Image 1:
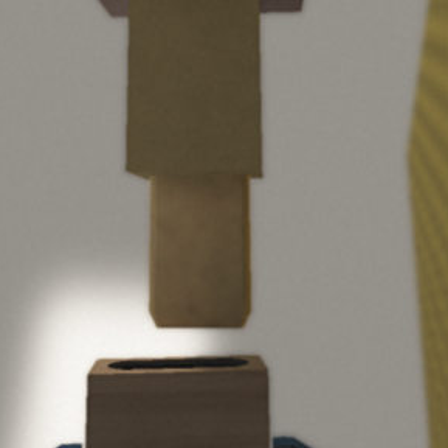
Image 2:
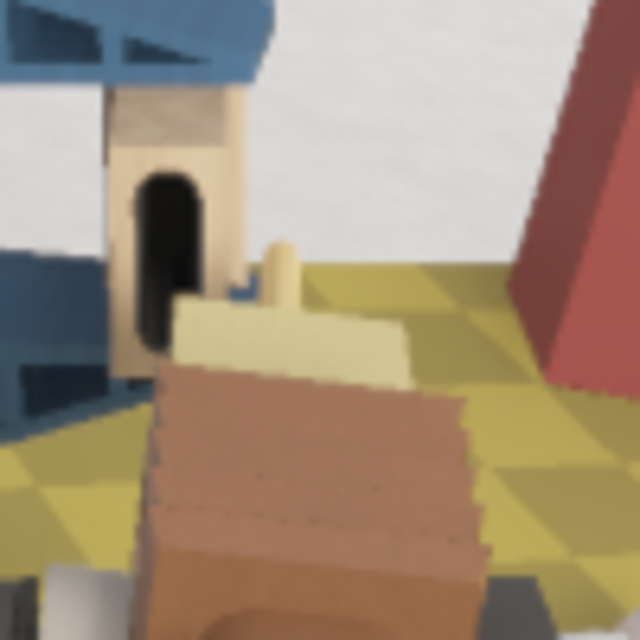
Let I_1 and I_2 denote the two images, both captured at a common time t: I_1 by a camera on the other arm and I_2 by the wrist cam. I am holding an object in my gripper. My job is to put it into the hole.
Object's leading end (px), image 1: (200, 327)
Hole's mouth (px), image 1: (178, 363)
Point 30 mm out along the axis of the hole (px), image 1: (179, 95)
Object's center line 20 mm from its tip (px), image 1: (199, 163)
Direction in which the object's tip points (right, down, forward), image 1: [0.01, 0.98, -0.19]
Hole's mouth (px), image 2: (168, 264)
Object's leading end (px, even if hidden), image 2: (271, 309)
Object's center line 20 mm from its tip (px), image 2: (275, 425)
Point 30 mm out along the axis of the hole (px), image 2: (157, 439)
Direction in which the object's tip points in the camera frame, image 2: [-0.03, -0.40, 0.92]
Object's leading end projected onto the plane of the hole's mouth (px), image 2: (271, 295)
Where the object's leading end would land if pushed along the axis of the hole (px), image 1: (200, 350)

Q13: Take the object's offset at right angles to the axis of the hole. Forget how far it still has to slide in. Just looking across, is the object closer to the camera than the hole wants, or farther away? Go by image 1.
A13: farther away

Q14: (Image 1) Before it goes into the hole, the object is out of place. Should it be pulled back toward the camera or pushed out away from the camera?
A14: Pulled back

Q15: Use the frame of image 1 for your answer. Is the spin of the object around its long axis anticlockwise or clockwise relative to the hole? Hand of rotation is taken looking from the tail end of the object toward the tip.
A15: Clockwise

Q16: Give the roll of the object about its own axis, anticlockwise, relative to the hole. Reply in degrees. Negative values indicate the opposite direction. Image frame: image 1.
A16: -7.6

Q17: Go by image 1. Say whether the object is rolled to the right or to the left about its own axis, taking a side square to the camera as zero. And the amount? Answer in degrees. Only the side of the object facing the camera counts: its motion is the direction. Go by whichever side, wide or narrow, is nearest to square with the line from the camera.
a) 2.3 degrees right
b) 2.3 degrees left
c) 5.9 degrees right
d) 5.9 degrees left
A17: d

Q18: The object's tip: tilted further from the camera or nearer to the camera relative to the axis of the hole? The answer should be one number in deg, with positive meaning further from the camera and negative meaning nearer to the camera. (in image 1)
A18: 0.0

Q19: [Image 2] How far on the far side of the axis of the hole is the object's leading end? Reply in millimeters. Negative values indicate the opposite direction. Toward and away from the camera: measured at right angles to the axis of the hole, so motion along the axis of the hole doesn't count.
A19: +2

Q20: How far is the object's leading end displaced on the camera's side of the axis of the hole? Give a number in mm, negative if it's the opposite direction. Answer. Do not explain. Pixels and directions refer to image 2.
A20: -2

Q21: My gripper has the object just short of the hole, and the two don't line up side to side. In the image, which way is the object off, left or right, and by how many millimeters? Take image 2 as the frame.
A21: Right, 8 mm
